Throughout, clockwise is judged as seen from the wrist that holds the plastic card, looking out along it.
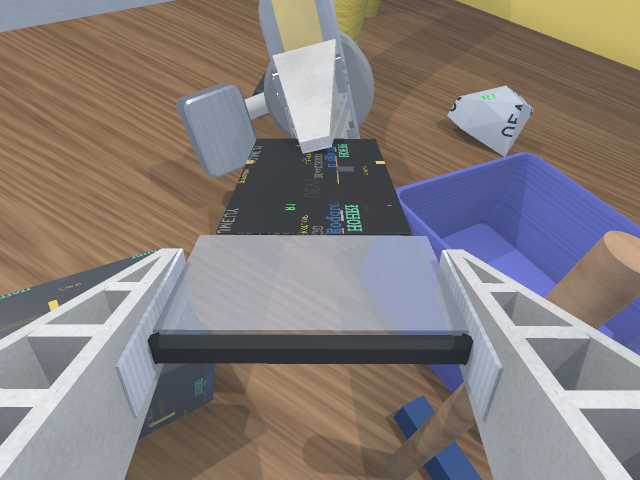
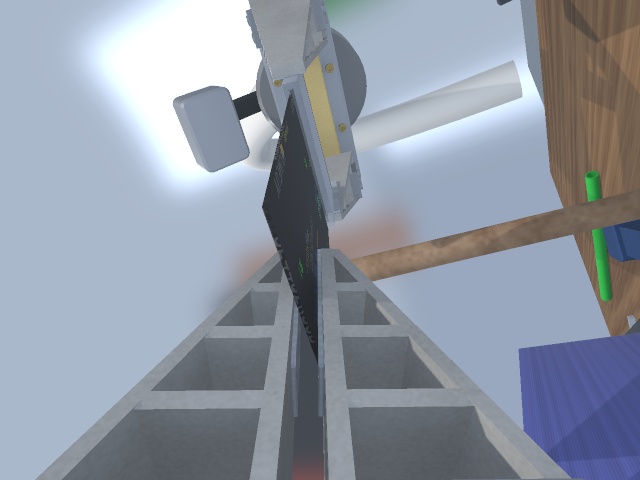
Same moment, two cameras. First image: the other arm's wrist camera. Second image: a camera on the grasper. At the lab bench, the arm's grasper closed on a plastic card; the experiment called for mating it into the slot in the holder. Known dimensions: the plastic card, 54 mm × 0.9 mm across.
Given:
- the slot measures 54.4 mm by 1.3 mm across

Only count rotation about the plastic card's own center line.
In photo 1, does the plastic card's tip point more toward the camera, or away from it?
Toward

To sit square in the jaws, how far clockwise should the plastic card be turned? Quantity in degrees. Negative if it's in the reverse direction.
13.9

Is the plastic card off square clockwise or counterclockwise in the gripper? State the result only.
Counterclockwise
